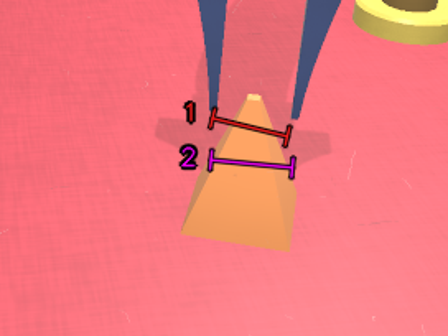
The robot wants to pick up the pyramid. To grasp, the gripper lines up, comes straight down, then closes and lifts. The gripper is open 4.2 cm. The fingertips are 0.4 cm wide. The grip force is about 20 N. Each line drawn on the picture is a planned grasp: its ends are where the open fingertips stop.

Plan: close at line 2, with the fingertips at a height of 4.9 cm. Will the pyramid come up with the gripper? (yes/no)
no
